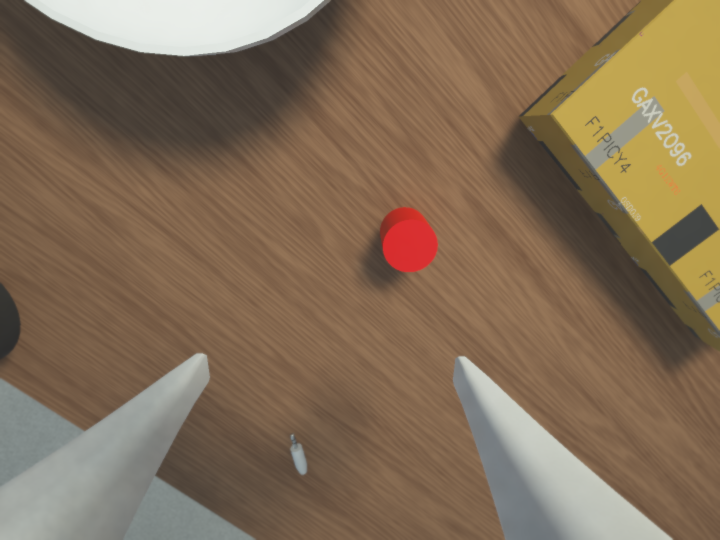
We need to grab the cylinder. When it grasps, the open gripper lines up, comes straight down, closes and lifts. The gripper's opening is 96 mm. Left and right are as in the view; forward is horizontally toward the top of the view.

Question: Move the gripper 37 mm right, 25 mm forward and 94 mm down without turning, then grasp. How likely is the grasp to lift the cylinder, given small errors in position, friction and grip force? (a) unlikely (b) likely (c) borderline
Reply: b

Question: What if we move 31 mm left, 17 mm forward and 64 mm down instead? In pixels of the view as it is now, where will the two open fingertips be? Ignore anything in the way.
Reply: (189, 268) and (370, 270)

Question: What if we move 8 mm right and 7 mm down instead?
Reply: (233, 356) and (469, 359)

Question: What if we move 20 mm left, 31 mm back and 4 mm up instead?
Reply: (167, 437) and (401, 439)
